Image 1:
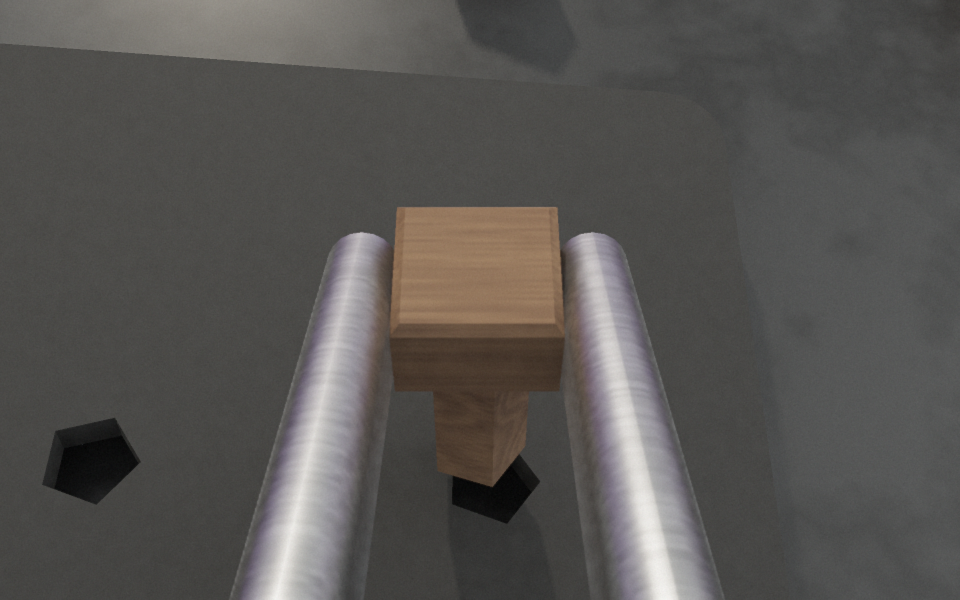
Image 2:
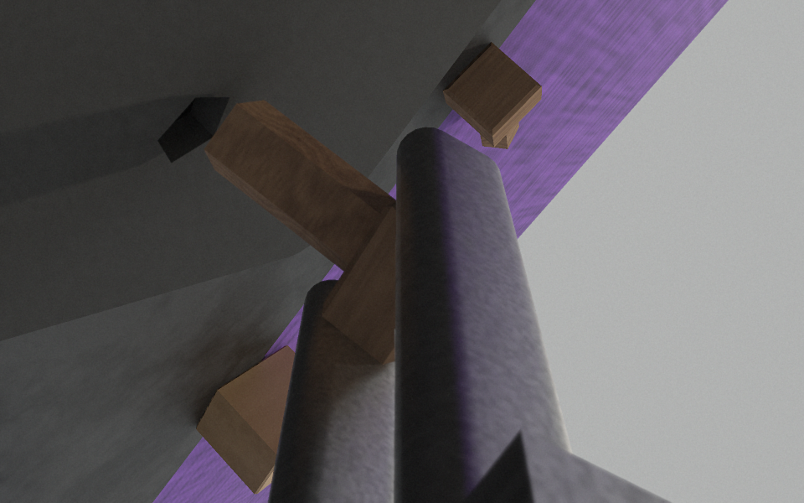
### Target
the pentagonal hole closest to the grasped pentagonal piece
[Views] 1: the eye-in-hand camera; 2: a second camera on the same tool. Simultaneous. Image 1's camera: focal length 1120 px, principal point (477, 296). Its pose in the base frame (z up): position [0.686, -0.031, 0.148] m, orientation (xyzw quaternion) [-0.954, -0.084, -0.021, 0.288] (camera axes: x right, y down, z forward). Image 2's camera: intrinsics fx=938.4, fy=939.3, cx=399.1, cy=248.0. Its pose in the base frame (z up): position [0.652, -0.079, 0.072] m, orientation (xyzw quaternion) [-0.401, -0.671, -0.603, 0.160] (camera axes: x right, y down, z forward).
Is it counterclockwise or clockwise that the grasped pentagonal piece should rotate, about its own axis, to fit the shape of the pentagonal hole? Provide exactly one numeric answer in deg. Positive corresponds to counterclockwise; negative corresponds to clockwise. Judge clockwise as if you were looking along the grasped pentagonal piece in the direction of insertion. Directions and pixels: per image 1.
-1

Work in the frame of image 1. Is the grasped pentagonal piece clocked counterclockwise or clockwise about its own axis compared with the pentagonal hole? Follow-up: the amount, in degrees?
Counterclockwise, 1 deg

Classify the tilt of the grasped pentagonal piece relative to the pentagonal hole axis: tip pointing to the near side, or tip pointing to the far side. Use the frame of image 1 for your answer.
Near side

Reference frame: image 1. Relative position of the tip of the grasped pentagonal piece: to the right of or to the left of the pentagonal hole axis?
Left

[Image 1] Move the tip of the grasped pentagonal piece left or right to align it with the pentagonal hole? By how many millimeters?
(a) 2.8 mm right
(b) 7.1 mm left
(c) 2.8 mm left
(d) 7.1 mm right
a

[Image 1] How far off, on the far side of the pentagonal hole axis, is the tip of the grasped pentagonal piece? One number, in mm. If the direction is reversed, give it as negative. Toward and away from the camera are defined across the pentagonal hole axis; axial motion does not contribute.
2.2

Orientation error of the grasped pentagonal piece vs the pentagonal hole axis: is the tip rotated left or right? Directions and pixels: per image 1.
Right

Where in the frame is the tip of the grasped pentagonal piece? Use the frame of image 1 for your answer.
(477, 445)

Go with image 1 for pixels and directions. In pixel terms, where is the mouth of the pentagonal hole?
(492, 479)

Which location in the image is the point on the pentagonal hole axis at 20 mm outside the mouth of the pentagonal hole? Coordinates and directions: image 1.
(509, 408)

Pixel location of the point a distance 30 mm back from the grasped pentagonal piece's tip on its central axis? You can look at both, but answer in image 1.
(477, 303)

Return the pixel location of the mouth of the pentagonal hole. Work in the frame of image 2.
(194, 127)

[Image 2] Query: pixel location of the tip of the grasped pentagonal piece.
(234, 132)

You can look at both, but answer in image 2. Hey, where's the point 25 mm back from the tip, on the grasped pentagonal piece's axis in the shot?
(377, 243)

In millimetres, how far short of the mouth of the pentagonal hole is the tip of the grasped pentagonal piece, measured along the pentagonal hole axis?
4.0 mm

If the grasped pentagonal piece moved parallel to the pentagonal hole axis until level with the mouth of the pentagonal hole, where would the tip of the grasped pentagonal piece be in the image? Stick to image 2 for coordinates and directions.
(214, 113)

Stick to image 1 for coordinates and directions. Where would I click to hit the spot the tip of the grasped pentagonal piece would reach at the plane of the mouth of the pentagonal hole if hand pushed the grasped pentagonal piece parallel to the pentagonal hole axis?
(474, 459)

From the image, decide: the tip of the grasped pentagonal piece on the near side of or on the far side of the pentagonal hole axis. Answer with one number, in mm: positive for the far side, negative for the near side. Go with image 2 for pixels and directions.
1.4
